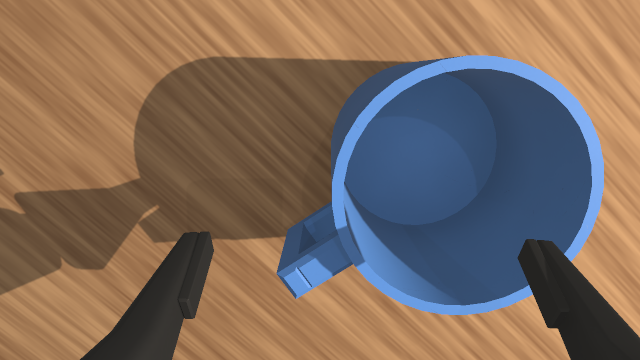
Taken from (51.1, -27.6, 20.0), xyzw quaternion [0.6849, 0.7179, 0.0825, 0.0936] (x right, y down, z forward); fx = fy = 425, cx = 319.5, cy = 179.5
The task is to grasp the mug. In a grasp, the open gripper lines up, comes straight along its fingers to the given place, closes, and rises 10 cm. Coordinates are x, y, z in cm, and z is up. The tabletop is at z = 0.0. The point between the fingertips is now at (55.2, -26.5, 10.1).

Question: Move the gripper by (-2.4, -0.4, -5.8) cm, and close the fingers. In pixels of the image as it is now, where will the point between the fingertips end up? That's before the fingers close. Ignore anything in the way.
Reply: (347, 122)

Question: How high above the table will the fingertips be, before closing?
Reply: 4.3 cm

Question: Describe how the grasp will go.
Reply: It's held firmly, and lifts cleanly.

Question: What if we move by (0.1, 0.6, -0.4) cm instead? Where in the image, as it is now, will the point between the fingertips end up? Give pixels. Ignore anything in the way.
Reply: (385, 242)

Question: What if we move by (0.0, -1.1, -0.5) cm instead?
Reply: (321, 233)

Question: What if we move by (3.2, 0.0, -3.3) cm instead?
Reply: (351, 293)

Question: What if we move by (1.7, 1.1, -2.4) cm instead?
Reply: (388, 264)
